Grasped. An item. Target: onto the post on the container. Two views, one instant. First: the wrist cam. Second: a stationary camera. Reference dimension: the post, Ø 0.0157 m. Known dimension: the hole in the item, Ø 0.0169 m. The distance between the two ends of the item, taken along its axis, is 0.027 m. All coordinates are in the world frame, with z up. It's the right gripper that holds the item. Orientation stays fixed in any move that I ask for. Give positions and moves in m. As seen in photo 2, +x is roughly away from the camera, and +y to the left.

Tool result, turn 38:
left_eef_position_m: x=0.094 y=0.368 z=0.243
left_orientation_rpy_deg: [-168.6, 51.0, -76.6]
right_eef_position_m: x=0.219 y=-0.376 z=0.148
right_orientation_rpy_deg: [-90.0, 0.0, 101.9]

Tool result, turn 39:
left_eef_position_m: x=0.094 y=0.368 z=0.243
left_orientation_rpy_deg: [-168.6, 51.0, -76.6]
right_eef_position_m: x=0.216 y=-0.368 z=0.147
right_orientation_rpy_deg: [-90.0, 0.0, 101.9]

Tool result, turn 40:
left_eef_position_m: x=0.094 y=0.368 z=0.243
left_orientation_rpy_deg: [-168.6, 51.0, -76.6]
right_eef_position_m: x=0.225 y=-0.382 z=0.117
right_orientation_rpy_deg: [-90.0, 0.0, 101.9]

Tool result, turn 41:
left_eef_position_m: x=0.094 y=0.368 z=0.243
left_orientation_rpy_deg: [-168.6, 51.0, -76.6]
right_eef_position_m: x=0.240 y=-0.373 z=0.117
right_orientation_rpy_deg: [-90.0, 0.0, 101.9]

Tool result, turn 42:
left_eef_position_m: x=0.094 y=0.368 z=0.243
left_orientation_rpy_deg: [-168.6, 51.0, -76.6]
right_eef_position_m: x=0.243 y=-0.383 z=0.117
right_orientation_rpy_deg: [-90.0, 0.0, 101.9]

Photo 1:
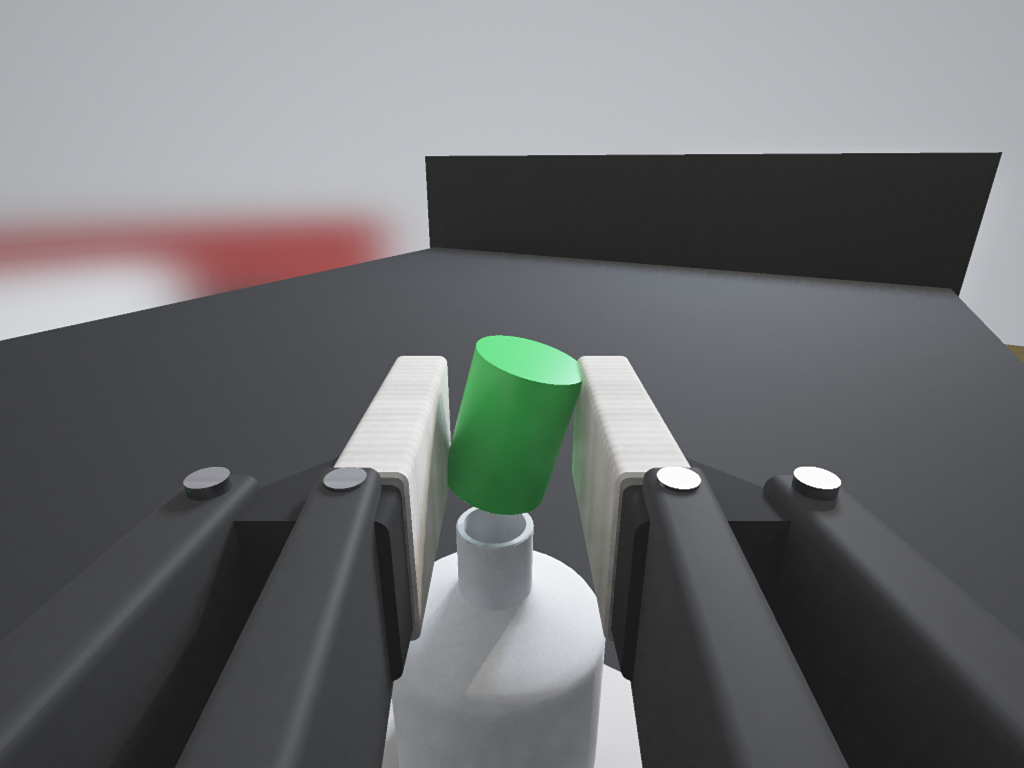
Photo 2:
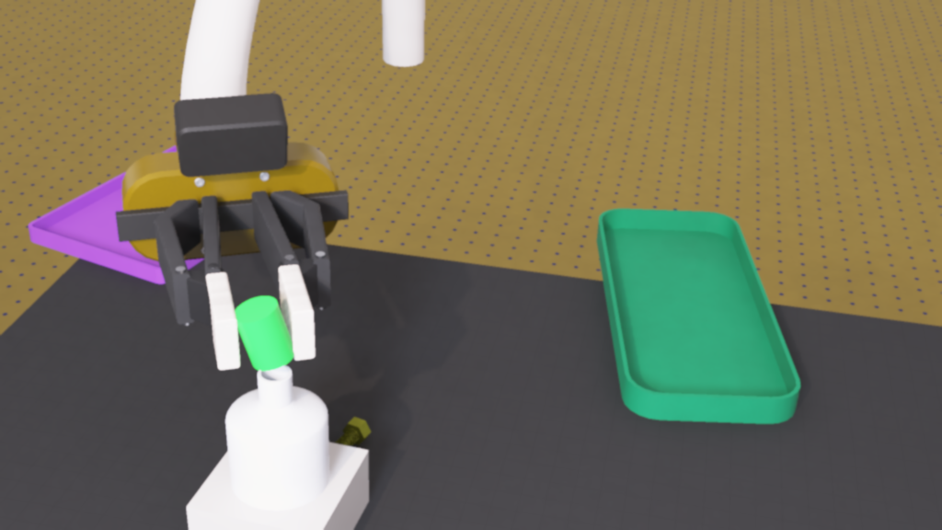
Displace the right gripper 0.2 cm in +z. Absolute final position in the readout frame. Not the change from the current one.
x=0.243 y=-0.383 z=0.119
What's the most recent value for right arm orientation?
[-90.0, 0.0, 101.9]
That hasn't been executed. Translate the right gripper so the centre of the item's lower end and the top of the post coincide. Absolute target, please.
x=0.244 y=-0.383 z=0.108
